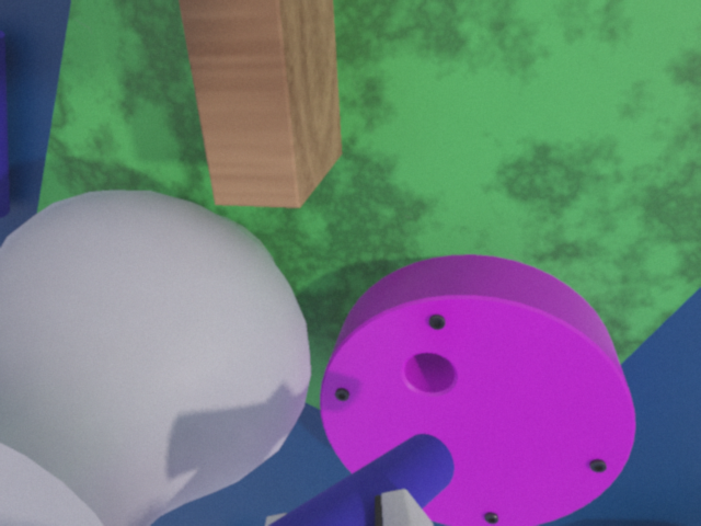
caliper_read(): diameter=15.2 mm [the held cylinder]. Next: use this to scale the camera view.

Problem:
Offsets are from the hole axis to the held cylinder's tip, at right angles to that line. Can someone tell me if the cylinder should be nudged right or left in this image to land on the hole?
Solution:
It should be nudged left.
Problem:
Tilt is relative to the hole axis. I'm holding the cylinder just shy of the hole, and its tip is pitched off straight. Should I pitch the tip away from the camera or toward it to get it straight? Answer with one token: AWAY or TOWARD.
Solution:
TOWARD
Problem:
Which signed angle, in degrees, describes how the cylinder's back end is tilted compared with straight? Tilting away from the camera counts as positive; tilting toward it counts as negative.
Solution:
-25.1°
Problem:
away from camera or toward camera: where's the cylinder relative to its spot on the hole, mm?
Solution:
away from camera, 6 mm
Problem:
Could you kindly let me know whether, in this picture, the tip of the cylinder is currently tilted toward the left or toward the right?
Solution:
The tip is tilted toward the right.
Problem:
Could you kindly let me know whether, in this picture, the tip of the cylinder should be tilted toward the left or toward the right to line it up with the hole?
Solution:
The tip should be tilted toward the left.
